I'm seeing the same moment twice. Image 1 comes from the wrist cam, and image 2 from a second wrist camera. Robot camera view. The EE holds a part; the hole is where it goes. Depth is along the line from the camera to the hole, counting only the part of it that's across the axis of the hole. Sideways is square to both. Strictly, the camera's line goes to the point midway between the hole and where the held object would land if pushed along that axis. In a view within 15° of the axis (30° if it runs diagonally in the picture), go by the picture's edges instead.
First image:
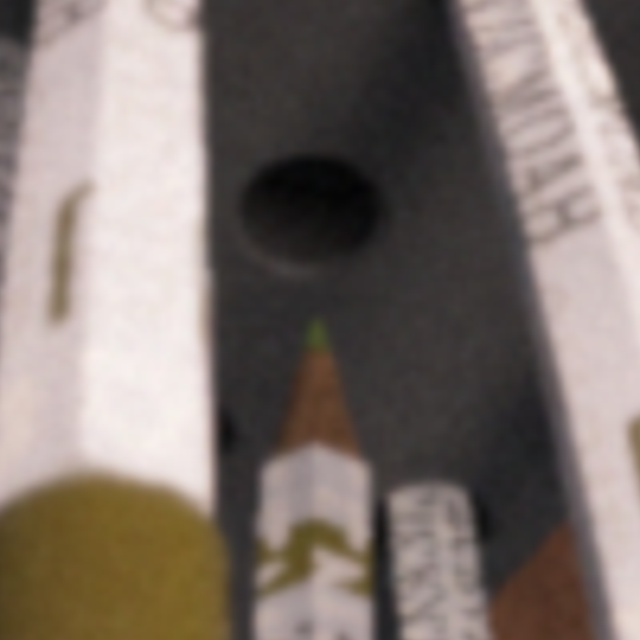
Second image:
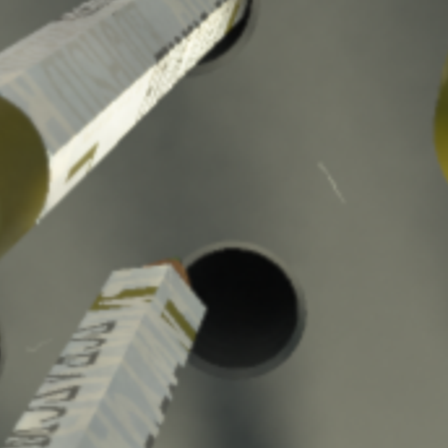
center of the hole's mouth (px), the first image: (311, 217)
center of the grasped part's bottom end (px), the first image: (316, 323)
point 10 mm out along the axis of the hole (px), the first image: (318, 283)
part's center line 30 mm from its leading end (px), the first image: (315, 559)
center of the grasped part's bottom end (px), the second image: (175, 261)
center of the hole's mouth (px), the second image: (233, 311)
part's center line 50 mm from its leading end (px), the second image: (102, 408)
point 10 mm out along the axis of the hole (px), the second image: (219, 339)
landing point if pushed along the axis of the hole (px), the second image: (184, 247)
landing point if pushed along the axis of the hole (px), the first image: (312, 286)

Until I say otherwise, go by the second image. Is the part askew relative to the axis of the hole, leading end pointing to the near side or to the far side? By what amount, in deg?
far side, 2.9°

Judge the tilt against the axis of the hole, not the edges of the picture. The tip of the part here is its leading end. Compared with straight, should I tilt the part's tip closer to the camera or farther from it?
Closer to the camera.

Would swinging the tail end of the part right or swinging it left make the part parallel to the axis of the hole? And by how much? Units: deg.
left, 1.7°

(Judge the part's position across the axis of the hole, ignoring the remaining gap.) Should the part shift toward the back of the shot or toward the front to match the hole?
Toward the back

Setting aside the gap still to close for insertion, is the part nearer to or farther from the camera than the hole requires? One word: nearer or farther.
nearer

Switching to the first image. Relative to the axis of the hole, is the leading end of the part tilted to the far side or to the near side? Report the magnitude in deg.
far side, 0.5°
